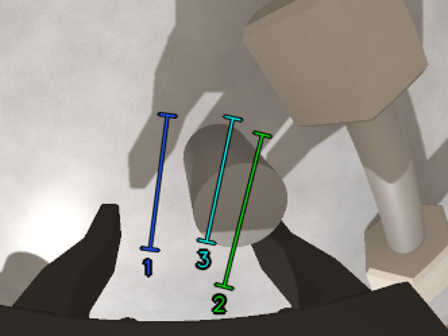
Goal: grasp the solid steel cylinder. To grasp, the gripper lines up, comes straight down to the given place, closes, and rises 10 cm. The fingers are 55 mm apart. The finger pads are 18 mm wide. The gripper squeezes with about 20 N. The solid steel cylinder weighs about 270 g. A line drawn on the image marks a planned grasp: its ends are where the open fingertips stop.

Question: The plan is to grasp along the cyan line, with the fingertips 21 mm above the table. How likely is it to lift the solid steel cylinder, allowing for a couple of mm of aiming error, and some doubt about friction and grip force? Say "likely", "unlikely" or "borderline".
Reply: likely
